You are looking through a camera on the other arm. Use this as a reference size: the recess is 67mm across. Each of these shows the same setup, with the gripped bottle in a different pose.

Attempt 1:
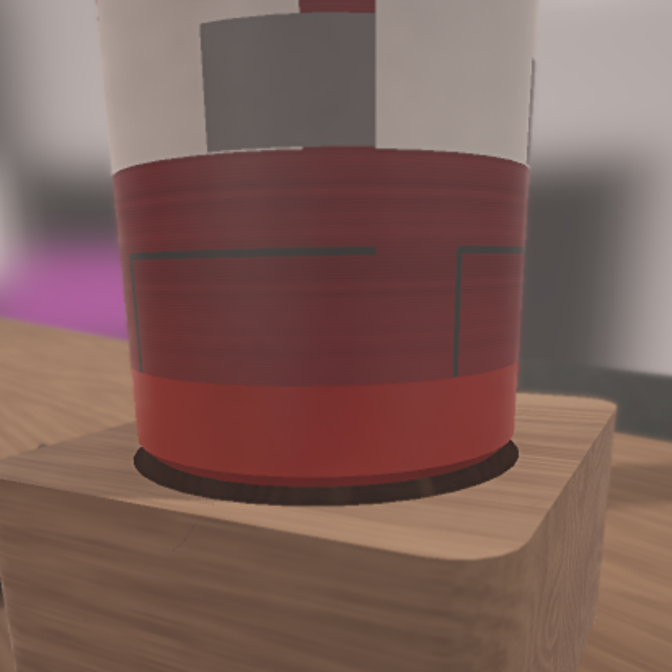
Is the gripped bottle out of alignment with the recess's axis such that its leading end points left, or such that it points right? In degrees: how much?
0°
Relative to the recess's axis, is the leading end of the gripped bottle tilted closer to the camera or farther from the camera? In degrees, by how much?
0°
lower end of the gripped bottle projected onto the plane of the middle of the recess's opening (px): (326, 444)

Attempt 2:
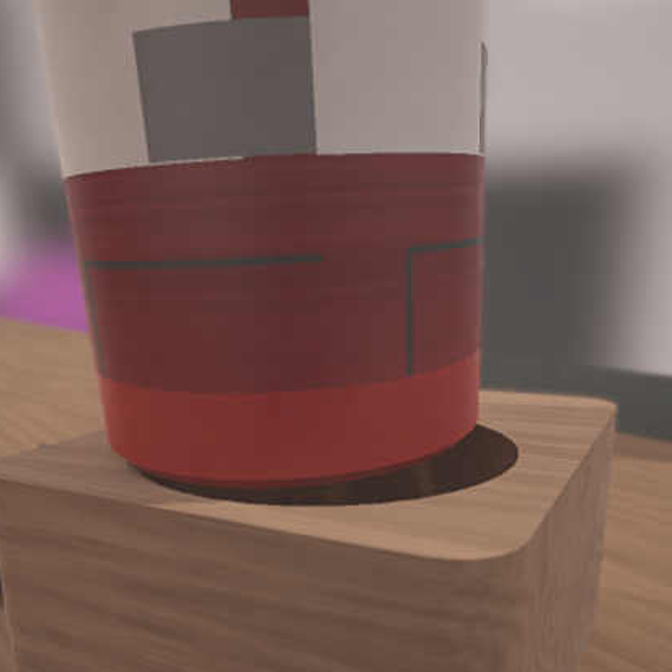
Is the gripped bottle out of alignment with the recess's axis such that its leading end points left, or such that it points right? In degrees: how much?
right, 2°
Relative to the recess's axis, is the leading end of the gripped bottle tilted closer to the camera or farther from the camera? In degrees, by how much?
farther, 4°
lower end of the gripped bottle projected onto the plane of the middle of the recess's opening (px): (295, 442)
